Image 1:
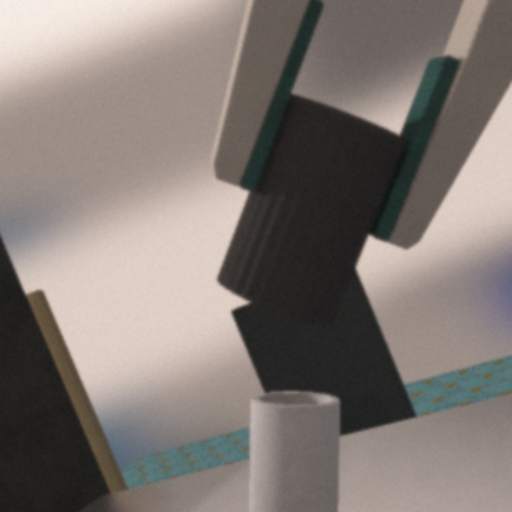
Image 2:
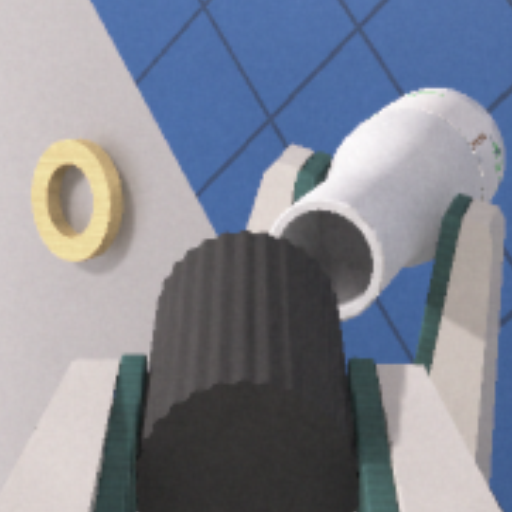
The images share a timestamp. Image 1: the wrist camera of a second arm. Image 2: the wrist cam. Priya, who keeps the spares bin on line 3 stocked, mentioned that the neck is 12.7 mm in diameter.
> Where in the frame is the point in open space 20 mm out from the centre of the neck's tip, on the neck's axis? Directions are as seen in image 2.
(264, 316)
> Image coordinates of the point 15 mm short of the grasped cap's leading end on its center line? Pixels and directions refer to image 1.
(314, 200)
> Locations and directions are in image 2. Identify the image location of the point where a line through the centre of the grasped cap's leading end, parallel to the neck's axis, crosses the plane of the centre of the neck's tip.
(291, 277)
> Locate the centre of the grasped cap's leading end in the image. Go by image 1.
(275, 301)
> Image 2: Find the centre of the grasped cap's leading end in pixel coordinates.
(247, 316)
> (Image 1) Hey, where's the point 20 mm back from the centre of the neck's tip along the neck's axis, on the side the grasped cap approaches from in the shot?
(297, 258)
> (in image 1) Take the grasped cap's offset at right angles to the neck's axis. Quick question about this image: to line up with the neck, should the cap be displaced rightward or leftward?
It should be displaced rightward.
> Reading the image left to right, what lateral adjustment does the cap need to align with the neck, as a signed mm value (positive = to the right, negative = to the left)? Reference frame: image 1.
+3 mm
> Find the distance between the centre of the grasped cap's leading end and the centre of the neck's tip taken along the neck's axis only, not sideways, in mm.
14
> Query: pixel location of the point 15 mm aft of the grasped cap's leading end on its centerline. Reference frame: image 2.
(247, 401)
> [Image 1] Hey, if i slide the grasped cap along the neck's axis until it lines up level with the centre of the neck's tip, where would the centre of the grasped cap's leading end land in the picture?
(273, 401)
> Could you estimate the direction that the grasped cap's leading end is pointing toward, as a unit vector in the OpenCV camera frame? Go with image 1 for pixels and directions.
[-0.36, 0.92, 0.13]
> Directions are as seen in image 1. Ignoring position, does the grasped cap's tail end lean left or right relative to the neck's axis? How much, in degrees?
20° right
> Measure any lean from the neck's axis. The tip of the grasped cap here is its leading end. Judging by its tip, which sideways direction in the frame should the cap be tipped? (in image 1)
Right
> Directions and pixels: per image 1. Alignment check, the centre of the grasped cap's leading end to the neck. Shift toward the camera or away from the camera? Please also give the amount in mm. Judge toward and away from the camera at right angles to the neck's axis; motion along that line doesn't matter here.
3 mm away
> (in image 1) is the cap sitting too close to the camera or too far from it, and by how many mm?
too close to the camera, 3 mm
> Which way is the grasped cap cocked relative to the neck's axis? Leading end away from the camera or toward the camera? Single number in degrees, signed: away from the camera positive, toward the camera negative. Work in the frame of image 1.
7
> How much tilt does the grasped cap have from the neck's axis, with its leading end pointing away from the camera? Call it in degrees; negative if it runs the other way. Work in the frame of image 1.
7
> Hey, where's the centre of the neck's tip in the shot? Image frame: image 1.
(295, 398)
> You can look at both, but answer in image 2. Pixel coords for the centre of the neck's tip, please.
(324, 260)
